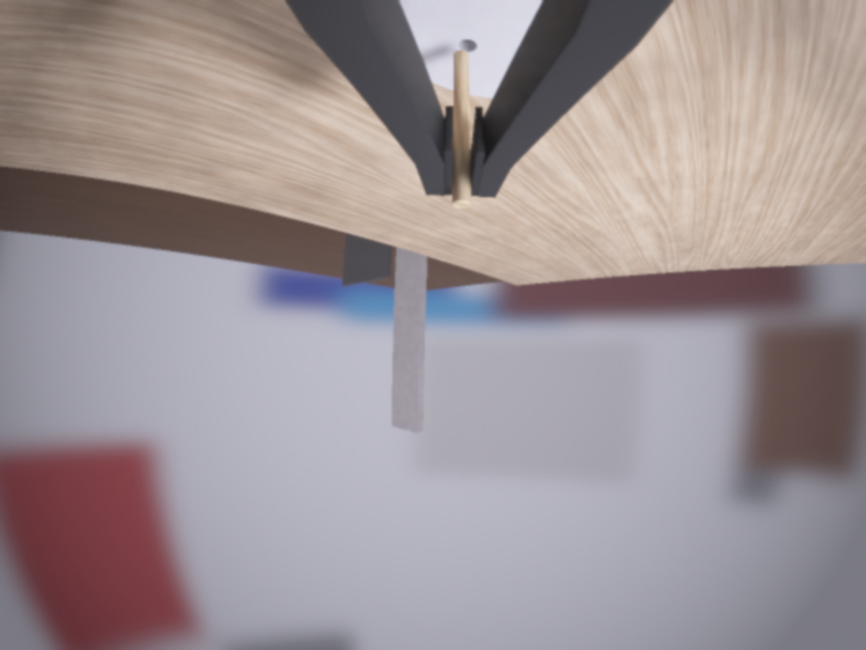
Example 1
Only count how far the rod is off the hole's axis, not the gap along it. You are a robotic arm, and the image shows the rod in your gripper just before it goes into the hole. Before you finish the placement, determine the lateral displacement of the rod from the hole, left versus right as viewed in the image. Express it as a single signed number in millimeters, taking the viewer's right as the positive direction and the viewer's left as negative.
-2.7 mm
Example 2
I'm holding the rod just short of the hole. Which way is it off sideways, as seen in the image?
Left.
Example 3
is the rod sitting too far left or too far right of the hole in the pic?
too far left
